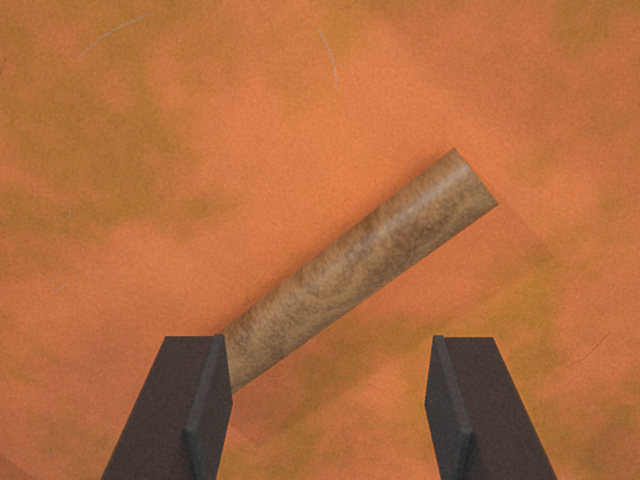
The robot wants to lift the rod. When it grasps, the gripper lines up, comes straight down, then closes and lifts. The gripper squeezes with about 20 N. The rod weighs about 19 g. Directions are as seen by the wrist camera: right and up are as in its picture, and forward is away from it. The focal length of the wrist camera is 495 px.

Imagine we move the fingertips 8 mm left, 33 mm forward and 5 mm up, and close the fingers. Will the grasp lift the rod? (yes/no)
no
